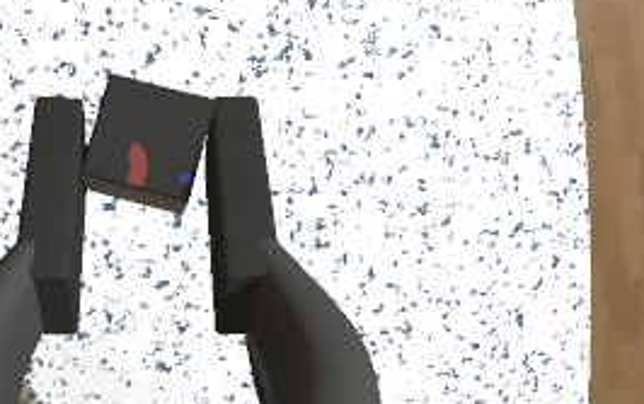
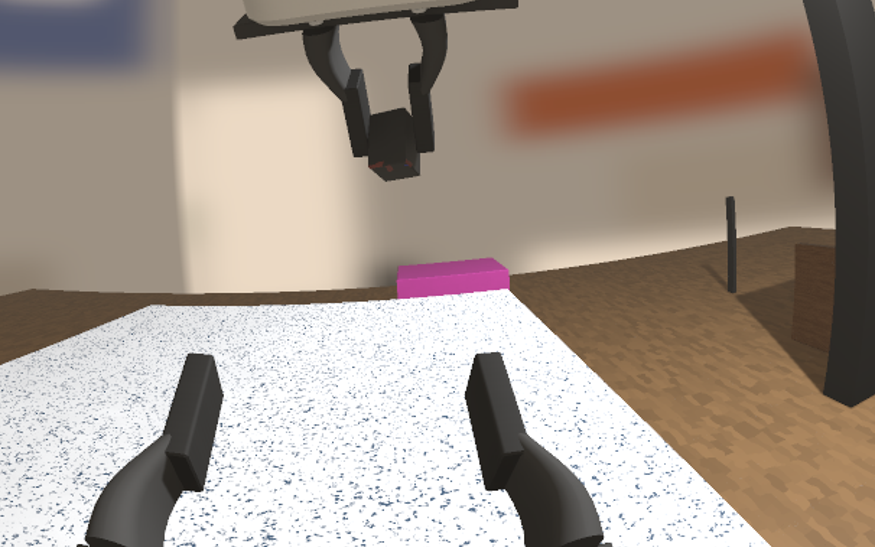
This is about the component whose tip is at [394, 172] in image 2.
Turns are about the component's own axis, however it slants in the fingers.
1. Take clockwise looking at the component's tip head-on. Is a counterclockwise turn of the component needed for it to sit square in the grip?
No
